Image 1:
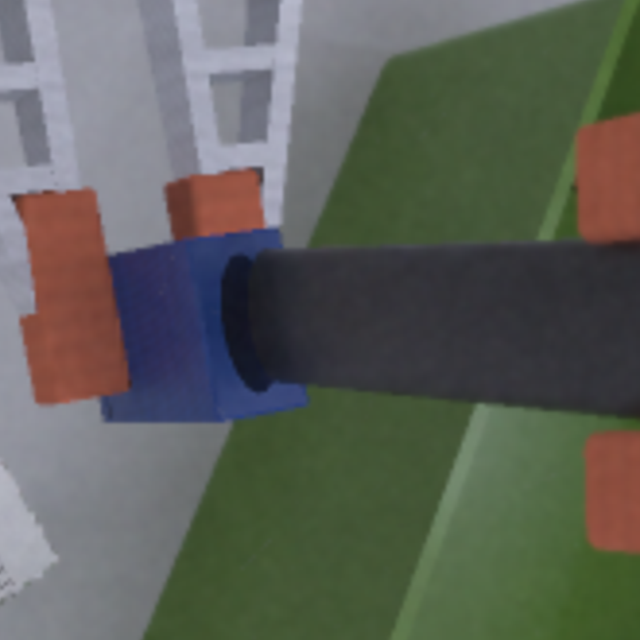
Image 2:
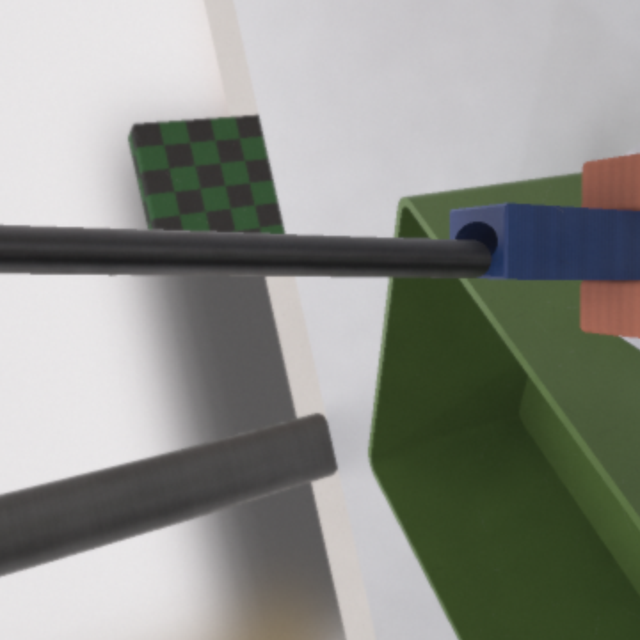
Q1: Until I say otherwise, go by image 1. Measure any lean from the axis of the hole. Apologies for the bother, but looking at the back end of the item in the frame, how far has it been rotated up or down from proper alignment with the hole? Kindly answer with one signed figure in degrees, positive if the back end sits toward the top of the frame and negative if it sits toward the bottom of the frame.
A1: -3°
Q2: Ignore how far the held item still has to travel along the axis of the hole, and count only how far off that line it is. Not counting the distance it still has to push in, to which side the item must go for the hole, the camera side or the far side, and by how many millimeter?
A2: To the camera side, 2 mm.
